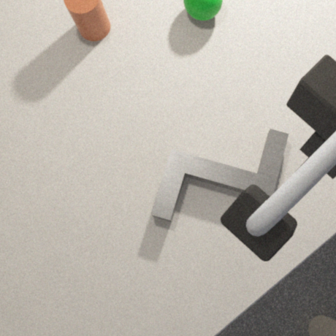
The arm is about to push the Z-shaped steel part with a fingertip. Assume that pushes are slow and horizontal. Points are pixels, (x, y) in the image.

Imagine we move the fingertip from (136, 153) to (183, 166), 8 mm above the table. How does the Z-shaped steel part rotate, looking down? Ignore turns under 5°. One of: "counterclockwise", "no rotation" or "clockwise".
no rotation
